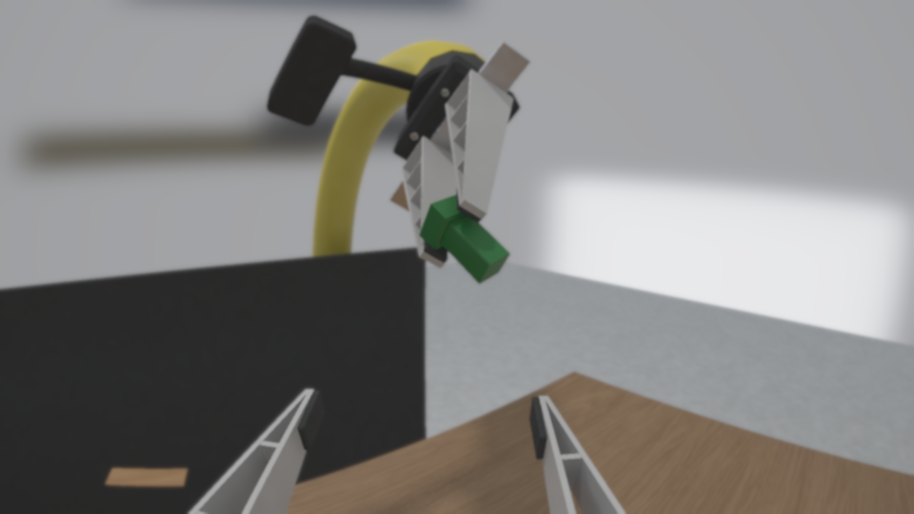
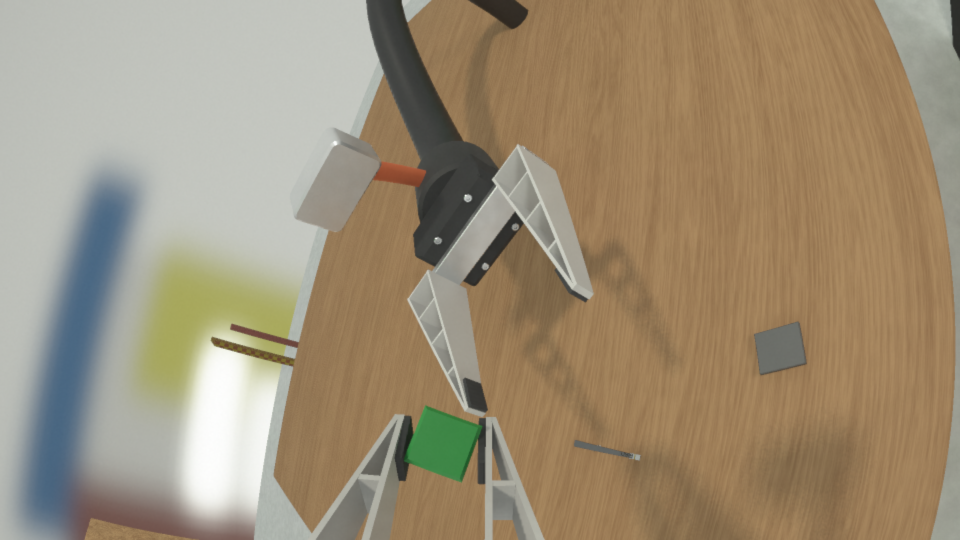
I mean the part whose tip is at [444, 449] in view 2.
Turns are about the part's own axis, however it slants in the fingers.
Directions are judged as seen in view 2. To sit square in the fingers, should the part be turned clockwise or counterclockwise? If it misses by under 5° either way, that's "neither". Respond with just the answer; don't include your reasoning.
counterclockwise
